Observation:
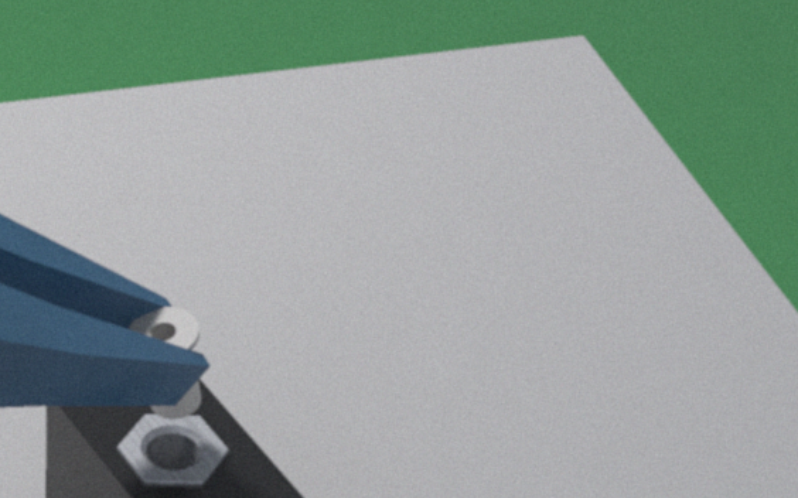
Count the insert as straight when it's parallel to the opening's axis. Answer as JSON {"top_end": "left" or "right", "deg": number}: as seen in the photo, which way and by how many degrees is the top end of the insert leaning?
{"top_end": "left", "deg": 9.6}
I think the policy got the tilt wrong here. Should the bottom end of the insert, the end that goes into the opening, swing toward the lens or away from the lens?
toward
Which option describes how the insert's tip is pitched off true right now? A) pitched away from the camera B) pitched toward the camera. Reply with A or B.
A
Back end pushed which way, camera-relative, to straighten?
Away from the camera.
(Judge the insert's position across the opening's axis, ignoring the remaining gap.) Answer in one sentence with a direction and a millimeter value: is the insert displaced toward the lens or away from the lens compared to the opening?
It is displaced 3 mm away from the lens.
